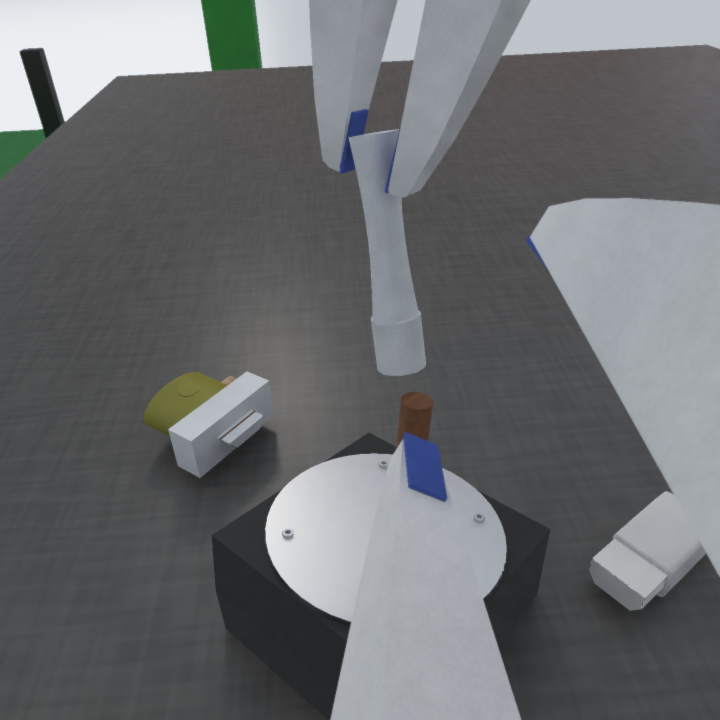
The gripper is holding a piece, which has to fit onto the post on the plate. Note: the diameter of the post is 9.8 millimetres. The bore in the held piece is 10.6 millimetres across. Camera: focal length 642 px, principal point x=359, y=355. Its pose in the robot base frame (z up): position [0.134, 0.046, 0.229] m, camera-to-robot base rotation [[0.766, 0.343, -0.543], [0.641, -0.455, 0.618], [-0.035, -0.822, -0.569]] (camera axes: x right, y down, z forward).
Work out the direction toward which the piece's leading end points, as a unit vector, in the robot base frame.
[0.23, -0.12, -0.97]

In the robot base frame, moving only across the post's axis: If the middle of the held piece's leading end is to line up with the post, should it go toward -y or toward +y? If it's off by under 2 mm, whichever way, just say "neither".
-y

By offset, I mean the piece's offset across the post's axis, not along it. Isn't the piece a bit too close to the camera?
No

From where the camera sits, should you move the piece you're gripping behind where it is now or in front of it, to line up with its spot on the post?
In front

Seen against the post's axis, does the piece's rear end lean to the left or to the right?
left

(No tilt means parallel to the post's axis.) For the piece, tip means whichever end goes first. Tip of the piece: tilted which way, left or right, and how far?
12° to the right

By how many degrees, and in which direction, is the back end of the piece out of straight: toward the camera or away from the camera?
6°, away from the camera

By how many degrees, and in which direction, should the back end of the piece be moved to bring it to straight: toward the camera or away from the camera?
6°, toward the camera

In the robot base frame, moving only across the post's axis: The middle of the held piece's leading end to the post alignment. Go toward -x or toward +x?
+x

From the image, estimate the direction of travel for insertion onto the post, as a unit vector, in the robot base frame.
[0.00, -0.14, -0.99]

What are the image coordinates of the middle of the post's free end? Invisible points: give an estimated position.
x=417, y=400

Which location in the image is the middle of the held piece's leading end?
x=401, y=366

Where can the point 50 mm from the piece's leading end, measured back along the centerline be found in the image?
x=382, y=206

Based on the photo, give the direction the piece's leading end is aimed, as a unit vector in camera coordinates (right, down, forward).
[0.13, 0.93, 0.35]

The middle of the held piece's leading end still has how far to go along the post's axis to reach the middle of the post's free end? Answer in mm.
4.8 mm

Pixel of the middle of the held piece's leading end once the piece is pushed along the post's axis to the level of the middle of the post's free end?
x=400, y=379

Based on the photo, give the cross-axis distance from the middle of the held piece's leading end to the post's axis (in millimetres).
12.6 mm
